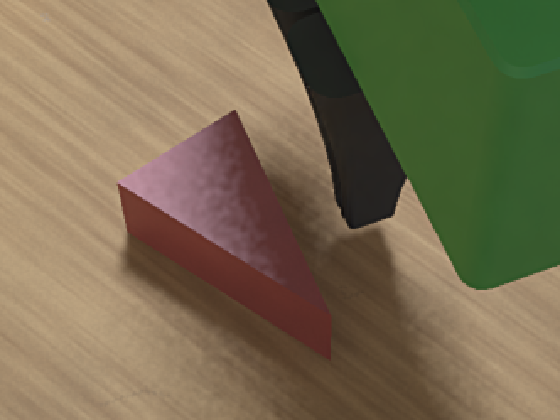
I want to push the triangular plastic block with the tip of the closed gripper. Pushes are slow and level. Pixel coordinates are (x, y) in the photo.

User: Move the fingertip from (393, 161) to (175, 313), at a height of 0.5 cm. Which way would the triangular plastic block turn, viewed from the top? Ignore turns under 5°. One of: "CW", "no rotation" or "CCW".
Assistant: CW
